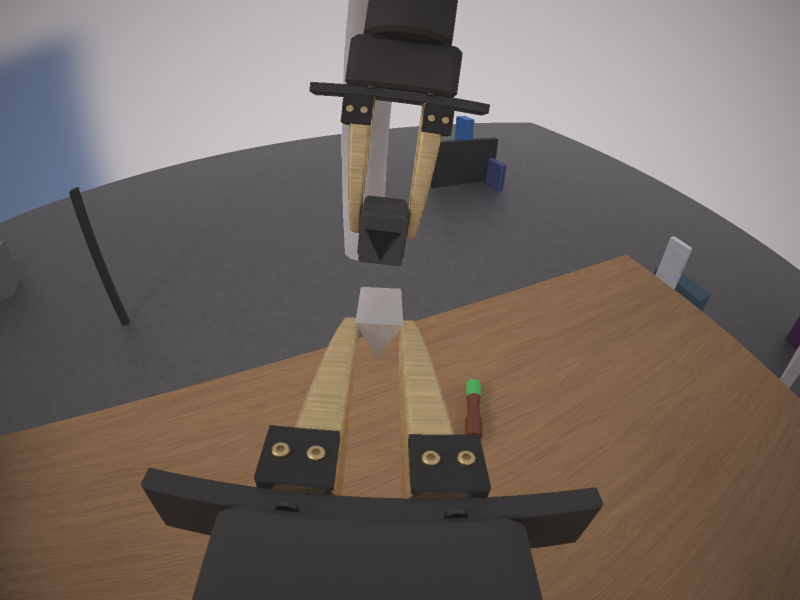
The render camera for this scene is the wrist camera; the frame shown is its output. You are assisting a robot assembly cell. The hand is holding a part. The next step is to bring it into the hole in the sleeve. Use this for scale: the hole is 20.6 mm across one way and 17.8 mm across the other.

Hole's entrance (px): x=382, y=241
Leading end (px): x=380, y=298
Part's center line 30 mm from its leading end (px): x=378, y=334
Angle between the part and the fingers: 1 deg
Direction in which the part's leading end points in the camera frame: [-0.02, -0.45, 0.89]
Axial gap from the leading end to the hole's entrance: 55.3 mm
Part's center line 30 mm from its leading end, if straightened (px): x=378, y=334
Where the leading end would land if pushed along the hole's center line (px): x=382, y=254
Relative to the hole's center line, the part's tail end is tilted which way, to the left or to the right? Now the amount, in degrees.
0 deg
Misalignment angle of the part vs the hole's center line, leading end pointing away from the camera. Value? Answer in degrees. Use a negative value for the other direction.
0
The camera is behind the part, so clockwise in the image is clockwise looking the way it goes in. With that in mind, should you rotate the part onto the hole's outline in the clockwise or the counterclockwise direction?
Rotate it in the clockwise direction.
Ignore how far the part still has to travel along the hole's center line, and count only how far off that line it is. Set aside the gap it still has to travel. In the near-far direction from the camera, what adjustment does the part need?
Move it nearer the camera.
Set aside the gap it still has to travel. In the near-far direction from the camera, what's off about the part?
It's too far from the camera.
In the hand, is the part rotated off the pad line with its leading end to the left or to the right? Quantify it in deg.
0 deg
